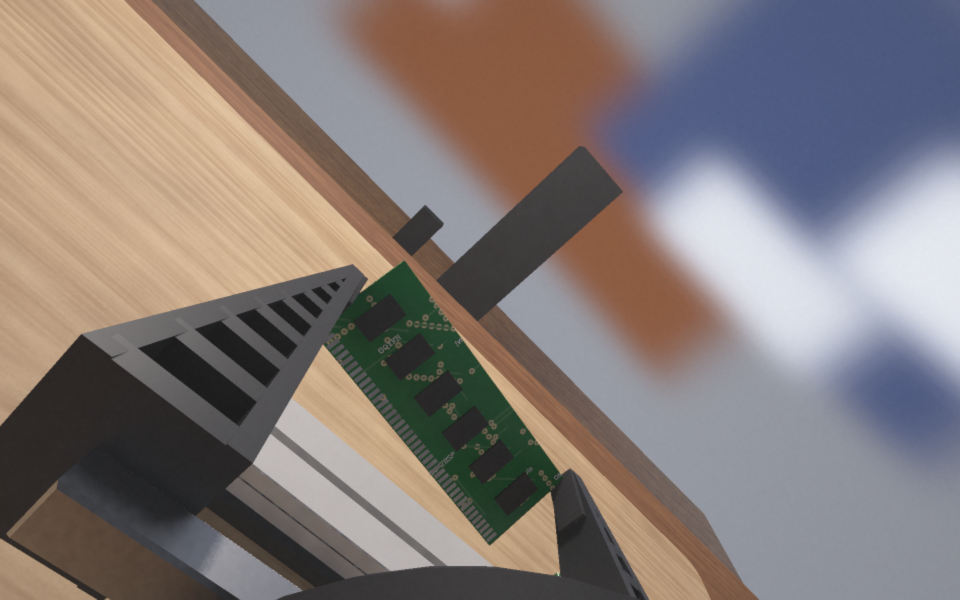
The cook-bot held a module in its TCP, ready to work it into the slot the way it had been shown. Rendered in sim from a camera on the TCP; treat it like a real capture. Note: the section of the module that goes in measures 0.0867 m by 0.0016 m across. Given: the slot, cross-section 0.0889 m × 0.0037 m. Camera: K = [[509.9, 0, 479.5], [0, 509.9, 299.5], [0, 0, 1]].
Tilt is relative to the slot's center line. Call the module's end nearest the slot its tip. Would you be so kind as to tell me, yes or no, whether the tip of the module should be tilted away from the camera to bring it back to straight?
Yes

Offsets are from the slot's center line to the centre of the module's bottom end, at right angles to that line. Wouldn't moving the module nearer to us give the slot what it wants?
No

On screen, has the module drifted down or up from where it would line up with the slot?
Up
